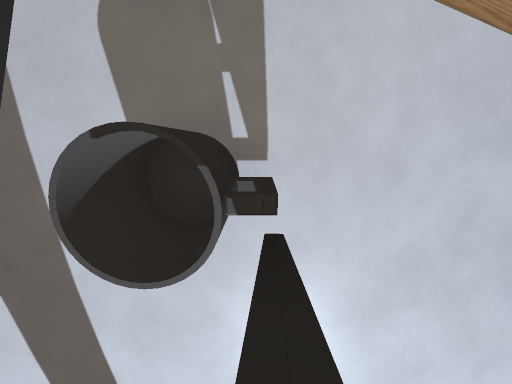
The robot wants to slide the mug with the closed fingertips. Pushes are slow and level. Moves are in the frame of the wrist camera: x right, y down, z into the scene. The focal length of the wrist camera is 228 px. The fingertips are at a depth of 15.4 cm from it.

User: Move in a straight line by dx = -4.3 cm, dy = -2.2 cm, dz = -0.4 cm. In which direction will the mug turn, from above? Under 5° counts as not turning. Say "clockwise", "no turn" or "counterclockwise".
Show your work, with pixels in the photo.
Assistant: The push goes from [273, 242] to [208, 209].
In the photo, it goes mostly left.
The center of mass is at [184, 189]. Projected to the push's height, it's at [177, 193].
The push's line passes through the center of mass.
Pushing left, through the center of mass, slides it with almost no turn.
Answer: no turn

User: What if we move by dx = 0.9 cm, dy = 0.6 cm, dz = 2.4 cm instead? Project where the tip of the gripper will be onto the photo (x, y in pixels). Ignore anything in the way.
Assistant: [283, 243]

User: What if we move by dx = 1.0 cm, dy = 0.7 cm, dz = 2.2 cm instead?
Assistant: [283, 245]

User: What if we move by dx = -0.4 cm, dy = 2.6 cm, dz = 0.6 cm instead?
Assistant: [267, 277]
